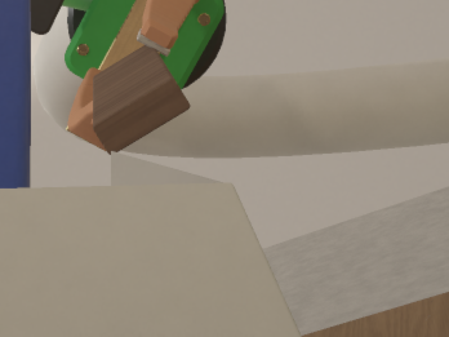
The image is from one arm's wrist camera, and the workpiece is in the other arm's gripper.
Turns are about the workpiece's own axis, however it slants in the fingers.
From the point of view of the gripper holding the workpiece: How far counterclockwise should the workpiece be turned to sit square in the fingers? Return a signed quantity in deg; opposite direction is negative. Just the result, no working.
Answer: -30
